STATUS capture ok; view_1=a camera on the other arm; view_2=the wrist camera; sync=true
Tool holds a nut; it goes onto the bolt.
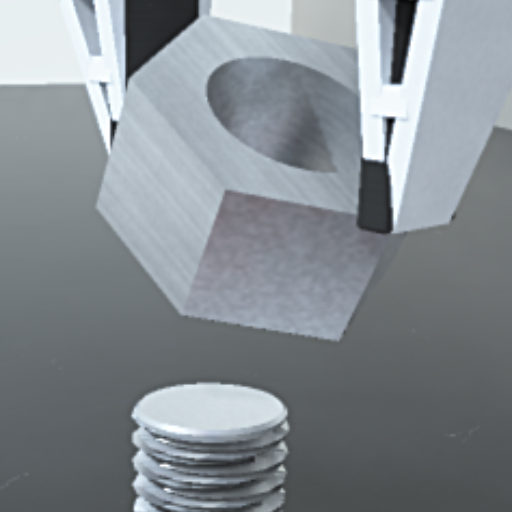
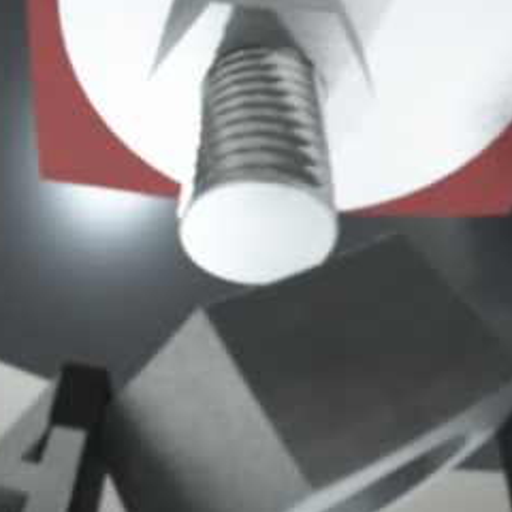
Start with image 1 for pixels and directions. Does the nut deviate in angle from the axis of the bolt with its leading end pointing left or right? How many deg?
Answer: 16 degrees left
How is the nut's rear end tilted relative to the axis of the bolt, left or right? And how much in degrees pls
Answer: 16 degrees right
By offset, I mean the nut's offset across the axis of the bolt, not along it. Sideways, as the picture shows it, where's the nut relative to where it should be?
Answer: Too far right
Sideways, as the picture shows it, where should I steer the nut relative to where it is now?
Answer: Further left
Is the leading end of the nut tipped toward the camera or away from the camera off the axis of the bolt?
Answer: Away
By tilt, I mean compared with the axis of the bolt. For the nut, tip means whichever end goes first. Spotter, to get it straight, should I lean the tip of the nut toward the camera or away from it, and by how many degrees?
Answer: Toward the camera, 26°
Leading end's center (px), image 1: x=247, y=236
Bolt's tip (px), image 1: x=210, y=405
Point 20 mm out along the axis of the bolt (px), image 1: x=213, y=272
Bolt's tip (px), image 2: x=258, y=236
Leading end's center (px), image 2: x=275, y=362
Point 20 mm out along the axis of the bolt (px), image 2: x=253, y=347
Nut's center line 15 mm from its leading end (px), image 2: x=343, y=463
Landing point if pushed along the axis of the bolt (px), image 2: x=277, y=217
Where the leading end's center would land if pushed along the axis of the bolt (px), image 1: x=242, y=403
